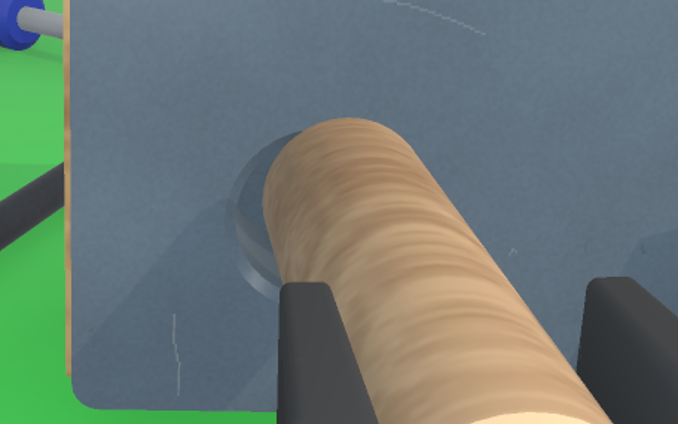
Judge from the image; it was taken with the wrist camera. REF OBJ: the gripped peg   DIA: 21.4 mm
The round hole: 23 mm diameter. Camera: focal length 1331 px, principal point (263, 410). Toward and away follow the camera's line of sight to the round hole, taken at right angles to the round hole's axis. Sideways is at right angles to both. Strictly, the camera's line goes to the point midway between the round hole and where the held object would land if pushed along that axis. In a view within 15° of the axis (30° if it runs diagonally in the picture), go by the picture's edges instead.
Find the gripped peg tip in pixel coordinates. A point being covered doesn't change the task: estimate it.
(342, 195)
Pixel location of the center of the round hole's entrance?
(318, 221)
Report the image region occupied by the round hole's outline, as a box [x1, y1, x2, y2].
[236, 141, 399, 298]
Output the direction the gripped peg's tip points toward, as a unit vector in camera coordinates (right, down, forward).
[-0.08, -0.43, 0.90]
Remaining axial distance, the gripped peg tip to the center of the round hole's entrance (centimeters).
1.1 cm
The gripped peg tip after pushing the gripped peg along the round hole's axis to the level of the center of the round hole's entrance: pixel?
(332, 173)
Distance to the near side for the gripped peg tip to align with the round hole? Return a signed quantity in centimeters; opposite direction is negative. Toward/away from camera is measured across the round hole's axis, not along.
-0.6
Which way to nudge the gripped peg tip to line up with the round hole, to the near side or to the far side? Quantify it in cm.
0.6 cm to the far side
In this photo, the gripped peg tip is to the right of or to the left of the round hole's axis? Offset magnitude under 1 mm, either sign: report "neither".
right
